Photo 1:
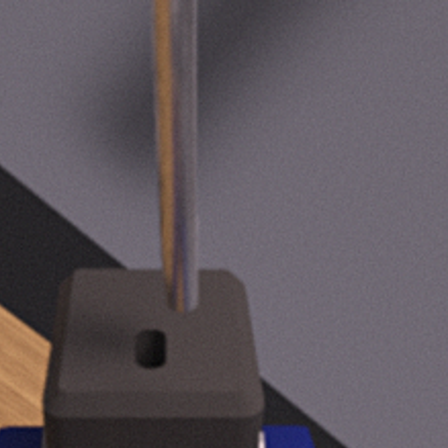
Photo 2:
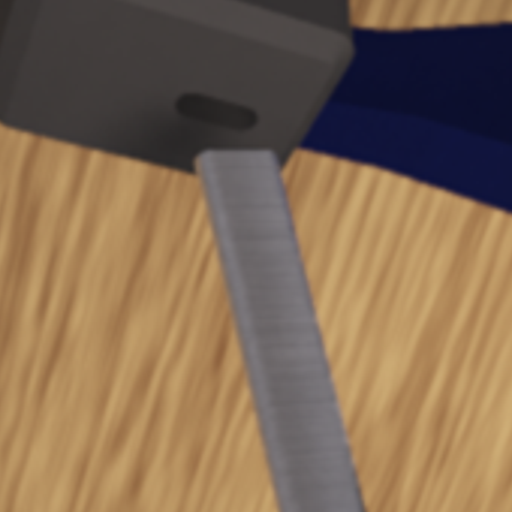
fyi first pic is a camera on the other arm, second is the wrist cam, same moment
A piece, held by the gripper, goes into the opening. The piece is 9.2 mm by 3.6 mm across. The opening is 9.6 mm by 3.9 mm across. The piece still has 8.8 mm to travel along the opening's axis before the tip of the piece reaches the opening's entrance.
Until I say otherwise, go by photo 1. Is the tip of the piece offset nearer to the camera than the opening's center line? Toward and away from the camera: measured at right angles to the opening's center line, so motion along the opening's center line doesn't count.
yes
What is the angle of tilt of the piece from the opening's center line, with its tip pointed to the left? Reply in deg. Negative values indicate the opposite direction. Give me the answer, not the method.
-2
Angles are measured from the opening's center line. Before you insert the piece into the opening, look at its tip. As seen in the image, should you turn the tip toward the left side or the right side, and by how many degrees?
The left side, 2 degrees
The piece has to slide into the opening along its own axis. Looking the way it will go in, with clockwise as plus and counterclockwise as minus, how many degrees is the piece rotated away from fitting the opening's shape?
-5°
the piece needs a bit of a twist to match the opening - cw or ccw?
cw
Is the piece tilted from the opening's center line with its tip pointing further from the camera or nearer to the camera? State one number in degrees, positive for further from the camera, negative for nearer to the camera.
12
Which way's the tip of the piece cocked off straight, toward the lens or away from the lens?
Away
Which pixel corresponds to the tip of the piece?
(179, 287)
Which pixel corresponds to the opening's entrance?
(151, 348)
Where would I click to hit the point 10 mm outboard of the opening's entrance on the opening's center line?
(150, 275)
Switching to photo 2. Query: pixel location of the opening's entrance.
(216, 112)
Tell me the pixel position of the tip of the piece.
(235, 158)
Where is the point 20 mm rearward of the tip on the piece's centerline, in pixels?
(276, 325)
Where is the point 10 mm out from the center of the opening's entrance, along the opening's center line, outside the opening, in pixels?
(218, 185)
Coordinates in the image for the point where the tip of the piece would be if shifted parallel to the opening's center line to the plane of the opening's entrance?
(233, 93)
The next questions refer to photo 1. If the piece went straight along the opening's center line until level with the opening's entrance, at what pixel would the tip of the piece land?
(177, 351)
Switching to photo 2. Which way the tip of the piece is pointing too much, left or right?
It points too much to the left.
